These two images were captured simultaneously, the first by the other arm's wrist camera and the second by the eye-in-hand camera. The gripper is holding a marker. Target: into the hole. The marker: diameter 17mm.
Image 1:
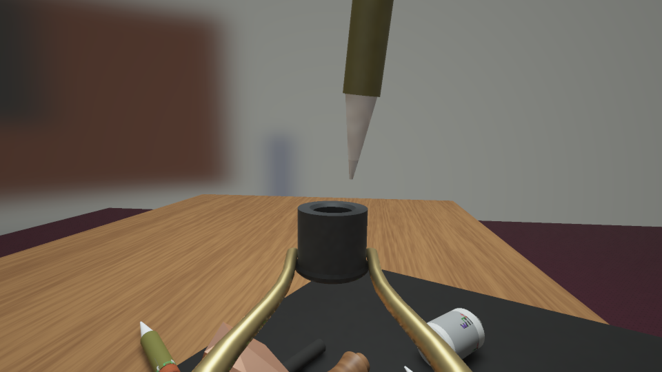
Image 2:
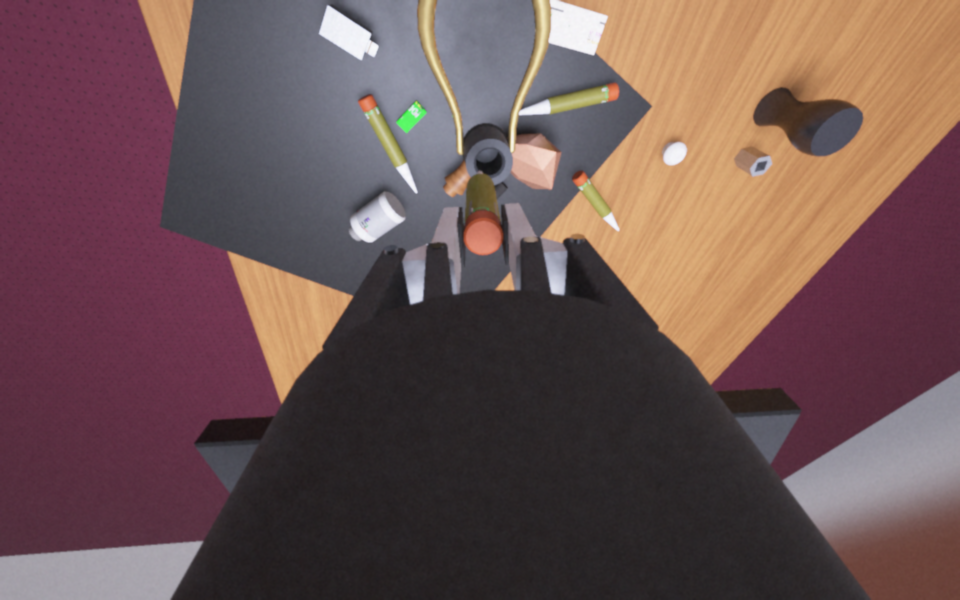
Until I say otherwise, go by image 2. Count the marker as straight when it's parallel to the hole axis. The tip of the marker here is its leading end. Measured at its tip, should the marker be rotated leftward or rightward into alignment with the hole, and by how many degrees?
Leftward, 2°

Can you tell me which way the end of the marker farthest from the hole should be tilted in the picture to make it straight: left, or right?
Right

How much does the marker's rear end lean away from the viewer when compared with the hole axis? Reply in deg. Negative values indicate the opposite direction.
-11

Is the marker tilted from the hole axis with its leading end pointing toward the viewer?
no

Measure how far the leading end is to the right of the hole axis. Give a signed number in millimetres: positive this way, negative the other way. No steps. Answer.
-8.5

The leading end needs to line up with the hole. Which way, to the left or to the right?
right
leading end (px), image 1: (351, 179)
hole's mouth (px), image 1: (332, 207)
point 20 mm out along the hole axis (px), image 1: (333, 167)
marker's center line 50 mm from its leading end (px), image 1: (364, 71)
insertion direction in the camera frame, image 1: [-0.02, 0.99, 0.15]
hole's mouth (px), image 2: (489, 163)
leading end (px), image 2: (479, 171)
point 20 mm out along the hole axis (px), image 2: (492, 174)
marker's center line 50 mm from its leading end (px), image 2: (480, 192)
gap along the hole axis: 14.5 mm
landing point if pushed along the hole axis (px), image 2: (477, 163)
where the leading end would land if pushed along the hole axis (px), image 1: (350, 207)

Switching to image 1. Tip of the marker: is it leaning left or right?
Left.

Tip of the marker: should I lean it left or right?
Right.
